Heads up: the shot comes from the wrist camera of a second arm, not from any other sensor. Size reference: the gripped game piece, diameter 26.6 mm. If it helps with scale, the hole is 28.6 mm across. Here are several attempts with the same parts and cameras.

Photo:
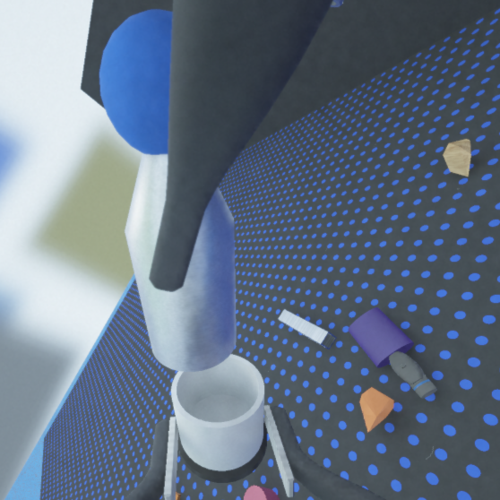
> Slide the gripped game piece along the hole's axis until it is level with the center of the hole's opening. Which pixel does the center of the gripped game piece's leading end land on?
(199, 384)
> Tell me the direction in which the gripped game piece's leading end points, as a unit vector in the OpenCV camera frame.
[0.07, 0.84, 0.53]

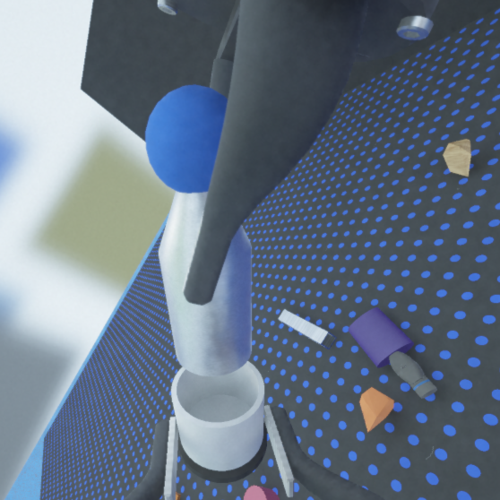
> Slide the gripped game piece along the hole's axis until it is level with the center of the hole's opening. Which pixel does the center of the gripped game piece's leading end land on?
(215, 369)
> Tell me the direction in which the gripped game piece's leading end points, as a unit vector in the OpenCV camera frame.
[0.09, 0.87, 0.49]

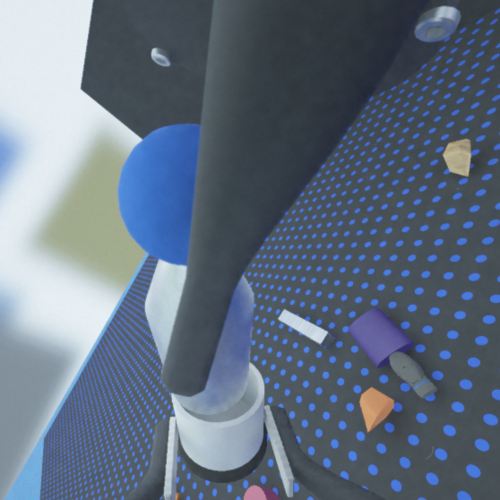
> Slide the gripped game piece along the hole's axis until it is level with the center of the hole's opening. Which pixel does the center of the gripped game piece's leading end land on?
(209, 385)
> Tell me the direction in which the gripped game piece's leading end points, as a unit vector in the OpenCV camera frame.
[0.07, 0.71, 0.71]

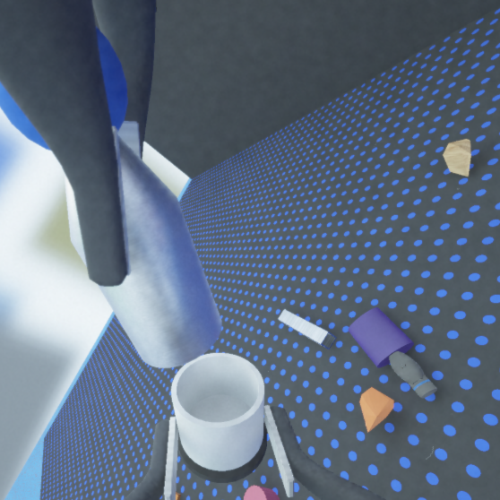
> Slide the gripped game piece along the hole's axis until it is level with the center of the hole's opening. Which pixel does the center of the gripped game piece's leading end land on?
(189, 389)
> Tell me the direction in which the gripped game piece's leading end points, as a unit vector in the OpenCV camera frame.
[0.30, 0.81, 0.50]

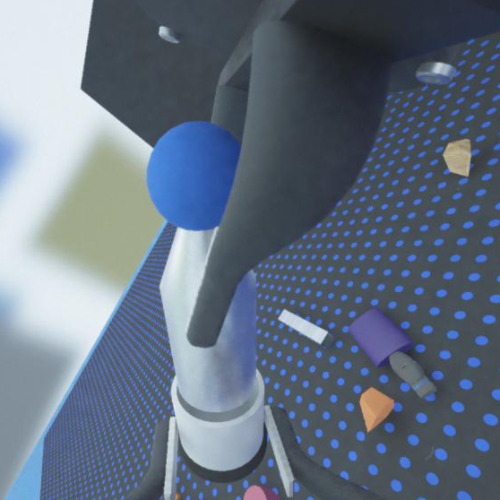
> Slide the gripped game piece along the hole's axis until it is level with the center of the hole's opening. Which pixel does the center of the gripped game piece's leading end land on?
(217, 385)
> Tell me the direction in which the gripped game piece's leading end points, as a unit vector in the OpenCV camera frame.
[0.09, 0.87, 0.49]

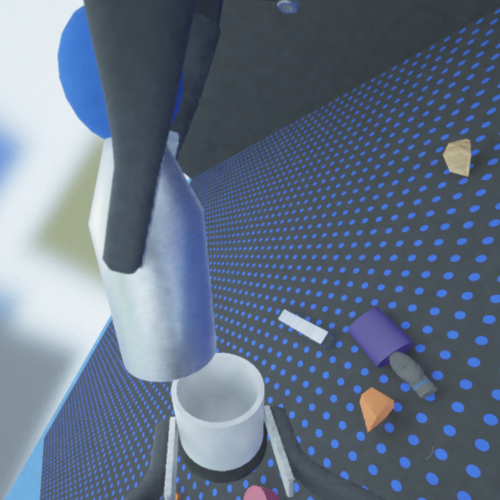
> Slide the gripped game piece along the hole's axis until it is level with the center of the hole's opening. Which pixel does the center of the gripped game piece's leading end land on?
(181, 405)
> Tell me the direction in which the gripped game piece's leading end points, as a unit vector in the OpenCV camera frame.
[0.10, 0.92, 0.39]
